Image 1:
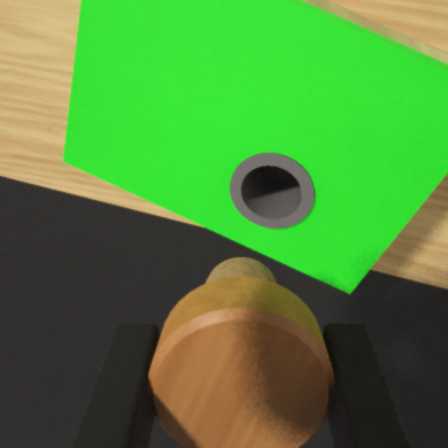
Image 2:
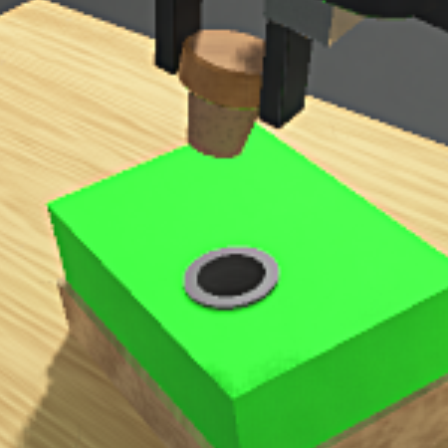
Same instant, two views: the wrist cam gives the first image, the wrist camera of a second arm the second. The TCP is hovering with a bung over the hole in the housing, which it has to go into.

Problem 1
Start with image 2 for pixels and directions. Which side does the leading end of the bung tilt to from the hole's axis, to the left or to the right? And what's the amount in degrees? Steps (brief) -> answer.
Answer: Leading end at (215, 143)
20 mm back along its center line: (232, 68)
If it were straight, that would be at (204, 69)
The difference has a component of 28.2 px to the right
At about 4.34 px/mm, that's 28.2 / 4.34 = 6.5 mm
Its tail end leans asin(6.5 / 20) = 19° that way, so its leading end points to the left
So: 19° left
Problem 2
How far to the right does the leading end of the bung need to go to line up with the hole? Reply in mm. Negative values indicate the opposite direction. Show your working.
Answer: Leading end at (215, 143), hole at (230, 275)
Gap along the axis ≈ 39.6 mm
Pushed straight in, it lands at (234, 273)
Its miss has a component of 3.4 px to the right
Scale that way ≈ 3.84 px/mm
Offset = 3.4 / 3.84 = 0.9 mm
So: -0.9
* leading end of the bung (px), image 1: (241, 289)
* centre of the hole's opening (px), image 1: (270, 193)
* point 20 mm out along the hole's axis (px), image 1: (258, 233)
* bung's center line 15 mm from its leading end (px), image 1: (241, 343)
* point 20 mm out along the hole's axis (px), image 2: (221, 212)
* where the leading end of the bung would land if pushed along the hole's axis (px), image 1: (271, 190)
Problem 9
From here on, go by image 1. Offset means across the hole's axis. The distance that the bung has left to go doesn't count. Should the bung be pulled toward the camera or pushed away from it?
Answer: pushed
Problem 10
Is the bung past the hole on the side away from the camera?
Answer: No
